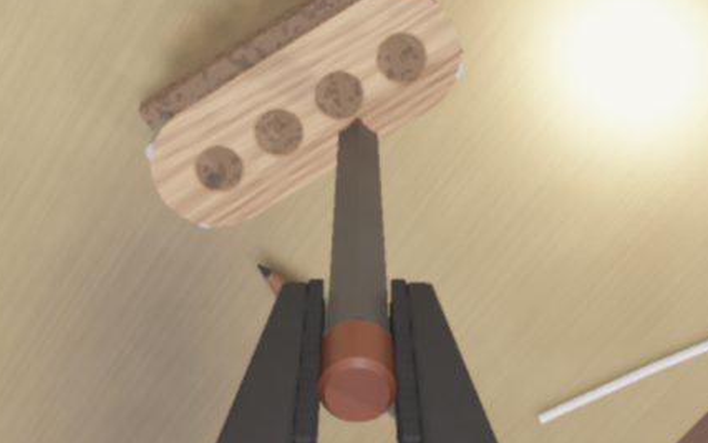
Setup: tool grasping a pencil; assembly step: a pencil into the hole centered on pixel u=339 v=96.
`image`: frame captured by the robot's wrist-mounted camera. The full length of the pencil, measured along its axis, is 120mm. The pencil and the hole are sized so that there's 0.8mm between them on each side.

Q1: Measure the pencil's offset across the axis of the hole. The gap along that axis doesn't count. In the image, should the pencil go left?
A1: Yes
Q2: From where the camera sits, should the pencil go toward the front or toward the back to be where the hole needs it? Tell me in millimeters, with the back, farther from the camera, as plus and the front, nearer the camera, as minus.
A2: -7 mm
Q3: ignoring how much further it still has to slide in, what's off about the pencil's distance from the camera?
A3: it's too far
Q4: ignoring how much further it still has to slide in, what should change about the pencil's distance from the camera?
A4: make it closer
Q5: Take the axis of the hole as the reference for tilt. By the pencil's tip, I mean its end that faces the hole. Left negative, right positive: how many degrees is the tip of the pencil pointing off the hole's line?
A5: 4.8°
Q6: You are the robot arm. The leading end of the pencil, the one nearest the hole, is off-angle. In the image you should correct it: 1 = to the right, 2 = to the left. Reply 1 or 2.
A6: 2
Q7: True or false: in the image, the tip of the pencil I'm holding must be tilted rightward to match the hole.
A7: False
